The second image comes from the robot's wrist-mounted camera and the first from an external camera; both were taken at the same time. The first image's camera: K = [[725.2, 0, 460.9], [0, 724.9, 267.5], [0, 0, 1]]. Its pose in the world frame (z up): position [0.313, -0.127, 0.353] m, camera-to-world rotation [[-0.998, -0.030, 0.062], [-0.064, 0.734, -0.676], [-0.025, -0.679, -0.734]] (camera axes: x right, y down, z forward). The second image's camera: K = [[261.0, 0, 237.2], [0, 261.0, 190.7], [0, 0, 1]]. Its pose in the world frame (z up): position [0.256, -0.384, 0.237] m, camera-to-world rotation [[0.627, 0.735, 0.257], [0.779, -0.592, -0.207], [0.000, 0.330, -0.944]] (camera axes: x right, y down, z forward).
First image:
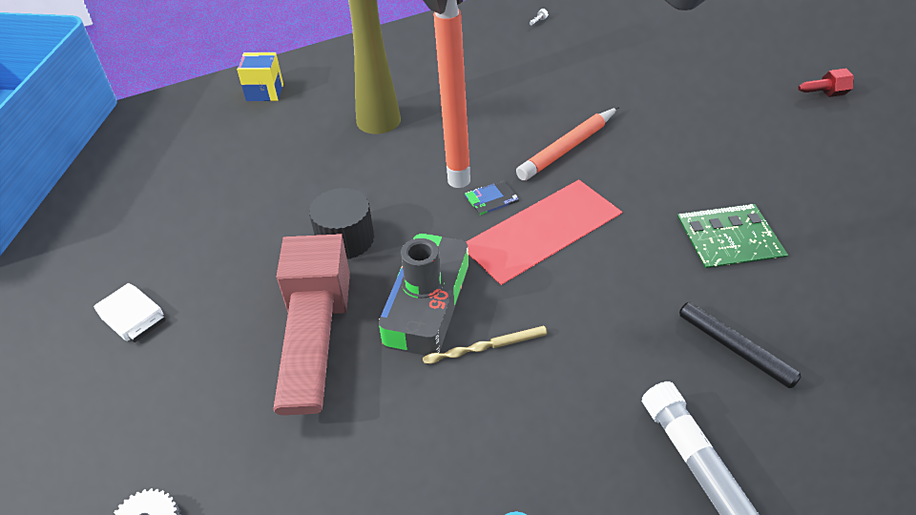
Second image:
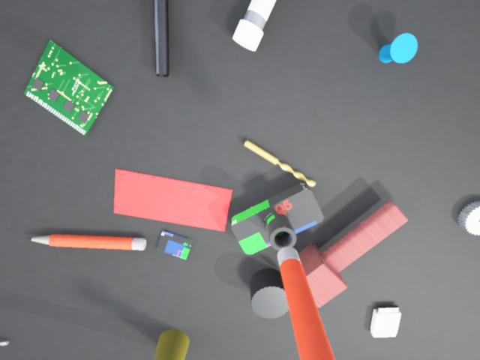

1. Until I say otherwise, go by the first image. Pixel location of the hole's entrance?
(419, 250)
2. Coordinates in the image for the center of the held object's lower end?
(459, 182)
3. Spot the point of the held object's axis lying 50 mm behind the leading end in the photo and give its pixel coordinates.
(453, 98)
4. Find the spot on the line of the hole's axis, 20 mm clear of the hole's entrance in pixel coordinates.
(417, 226)
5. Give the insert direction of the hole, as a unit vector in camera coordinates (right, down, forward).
[0.02, 0.68, 0.73]
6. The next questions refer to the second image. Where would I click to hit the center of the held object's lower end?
(287, 254)
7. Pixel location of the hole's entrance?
(283, 239)
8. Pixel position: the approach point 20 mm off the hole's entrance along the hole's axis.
(287, 252)
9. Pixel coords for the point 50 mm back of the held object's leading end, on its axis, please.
(308, 329)
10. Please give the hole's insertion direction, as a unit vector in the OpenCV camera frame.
[0.00, -0.33, 0.94]
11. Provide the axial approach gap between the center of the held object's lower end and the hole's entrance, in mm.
61.4 mm
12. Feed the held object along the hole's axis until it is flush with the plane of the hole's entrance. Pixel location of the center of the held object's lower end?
(273, 211)
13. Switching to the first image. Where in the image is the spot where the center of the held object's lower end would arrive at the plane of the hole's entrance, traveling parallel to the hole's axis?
(462, 263)
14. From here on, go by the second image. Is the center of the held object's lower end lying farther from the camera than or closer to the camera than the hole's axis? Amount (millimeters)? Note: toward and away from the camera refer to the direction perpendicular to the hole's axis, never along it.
closer, 27.1 mm
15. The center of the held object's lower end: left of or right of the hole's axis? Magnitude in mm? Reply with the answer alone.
left, 0.4 mm
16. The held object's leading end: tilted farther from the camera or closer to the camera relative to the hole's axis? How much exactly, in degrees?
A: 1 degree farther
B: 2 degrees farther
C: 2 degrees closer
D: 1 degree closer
C
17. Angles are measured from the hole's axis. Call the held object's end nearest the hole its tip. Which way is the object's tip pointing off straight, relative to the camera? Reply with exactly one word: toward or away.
toward
